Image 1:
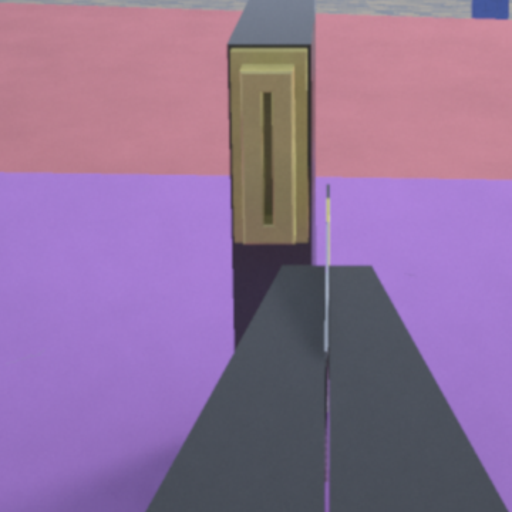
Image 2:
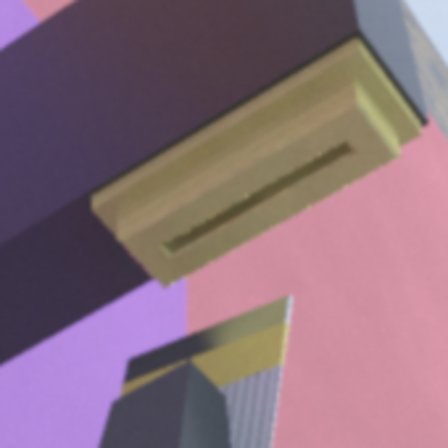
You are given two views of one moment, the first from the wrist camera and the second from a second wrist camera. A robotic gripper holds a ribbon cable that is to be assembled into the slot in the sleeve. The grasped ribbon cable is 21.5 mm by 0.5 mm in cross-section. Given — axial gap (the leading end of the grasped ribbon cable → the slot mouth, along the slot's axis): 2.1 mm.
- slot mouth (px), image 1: x=267, y=160
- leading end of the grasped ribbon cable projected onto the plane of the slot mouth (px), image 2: x=207, y=316
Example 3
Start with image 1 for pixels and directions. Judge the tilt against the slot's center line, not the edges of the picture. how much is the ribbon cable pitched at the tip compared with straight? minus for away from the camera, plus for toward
+10°
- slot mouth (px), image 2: x=256, y=200
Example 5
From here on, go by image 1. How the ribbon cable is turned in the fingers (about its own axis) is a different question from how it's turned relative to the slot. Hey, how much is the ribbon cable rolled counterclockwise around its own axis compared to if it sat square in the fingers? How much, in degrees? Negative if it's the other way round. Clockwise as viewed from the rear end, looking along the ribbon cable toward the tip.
0
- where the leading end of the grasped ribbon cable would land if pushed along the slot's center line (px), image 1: x=328, y=234
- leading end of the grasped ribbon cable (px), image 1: x=328, y=240
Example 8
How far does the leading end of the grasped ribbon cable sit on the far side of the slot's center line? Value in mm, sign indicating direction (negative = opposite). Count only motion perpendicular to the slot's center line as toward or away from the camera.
12.1
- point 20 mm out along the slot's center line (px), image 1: x=257, y=212
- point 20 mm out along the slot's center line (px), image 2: x=266, y=327
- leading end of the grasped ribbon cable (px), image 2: x=207, y=328
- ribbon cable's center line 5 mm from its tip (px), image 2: x=201, y=362
